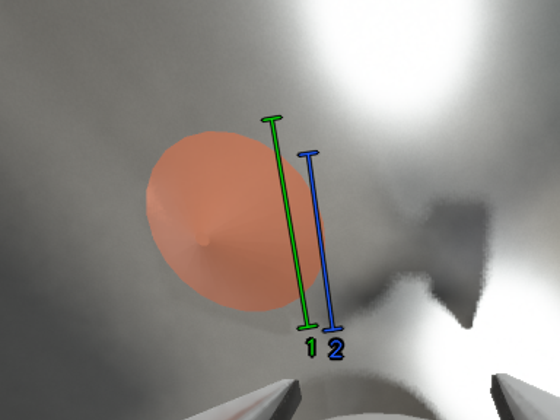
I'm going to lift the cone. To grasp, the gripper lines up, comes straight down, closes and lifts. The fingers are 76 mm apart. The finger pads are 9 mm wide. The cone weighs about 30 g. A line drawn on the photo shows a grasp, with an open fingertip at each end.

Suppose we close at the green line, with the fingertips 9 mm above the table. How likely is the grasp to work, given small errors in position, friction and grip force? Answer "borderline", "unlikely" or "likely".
unlikely
